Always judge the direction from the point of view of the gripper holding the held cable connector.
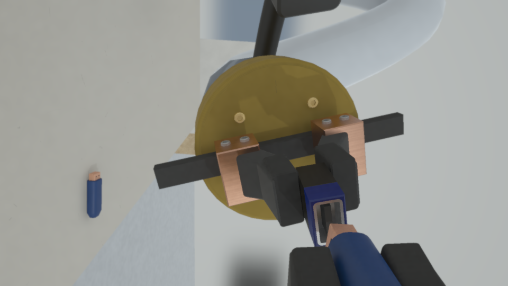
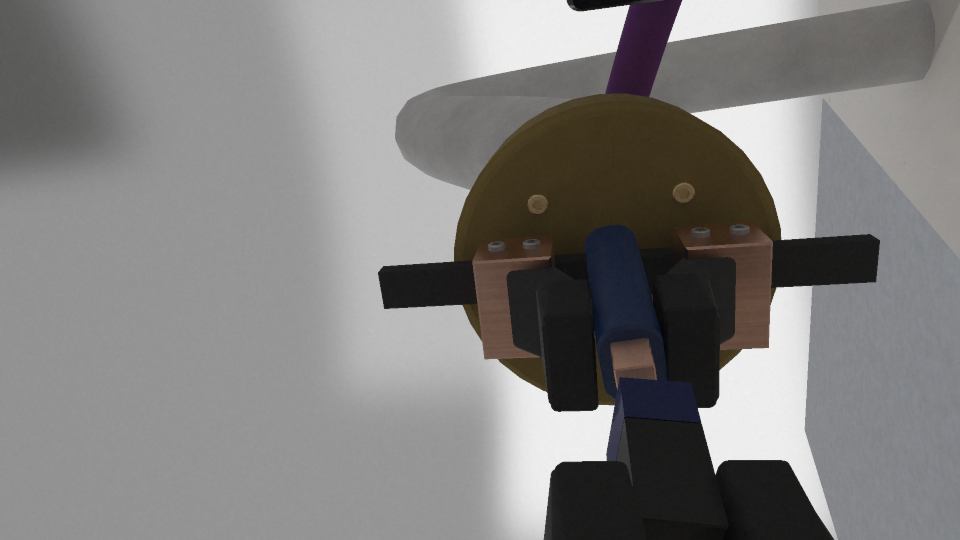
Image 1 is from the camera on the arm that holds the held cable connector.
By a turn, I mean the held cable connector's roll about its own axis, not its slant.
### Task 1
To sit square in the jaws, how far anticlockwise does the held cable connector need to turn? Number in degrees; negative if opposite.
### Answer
+6.3
